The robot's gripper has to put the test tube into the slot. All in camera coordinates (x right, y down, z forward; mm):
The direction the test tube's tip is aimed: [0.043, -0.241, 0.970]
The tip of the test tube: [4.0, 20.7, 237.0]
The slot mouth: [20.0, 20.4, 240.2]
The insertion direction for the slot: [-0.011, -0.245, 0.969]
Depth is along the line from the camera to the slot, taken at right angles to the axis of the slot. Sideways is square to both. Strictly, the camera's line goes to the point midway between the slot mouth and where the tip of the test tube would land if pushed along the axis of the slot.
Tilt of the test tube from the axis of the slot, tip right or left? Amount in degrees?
right, 3.0°
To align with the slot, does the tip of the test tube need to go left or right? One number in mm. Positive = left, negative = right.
-16
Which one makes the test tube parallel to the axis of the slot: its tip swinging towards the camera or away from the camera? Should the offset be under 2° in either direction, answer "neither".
neither
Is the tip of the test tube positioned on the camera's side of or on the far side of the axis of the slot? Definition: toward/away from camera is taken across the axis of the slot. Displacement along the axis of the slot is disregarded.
camera's side
